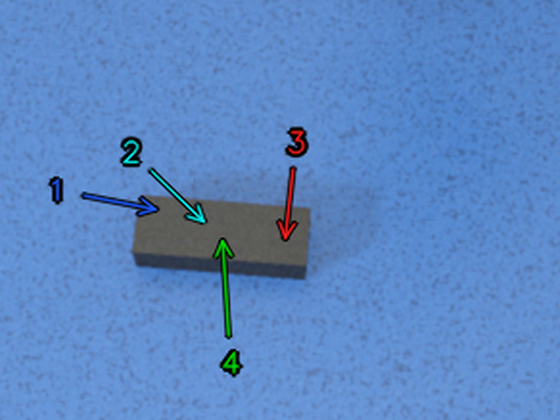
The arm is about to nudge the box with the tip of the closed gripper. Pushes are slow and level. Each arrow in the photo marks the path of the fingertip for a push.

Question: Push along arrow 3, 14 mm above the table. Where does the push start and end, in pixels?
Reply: From [293, 168] to [285, 237]

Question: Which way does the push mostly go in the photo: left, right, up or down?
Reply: down

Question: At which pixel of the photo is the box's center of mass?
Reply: [222, 237]

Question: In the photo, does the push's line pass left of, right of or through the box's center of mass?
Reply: Right of it

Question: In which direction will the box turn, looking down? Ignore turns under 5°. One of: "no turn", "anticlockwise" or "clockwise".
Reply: clockwise
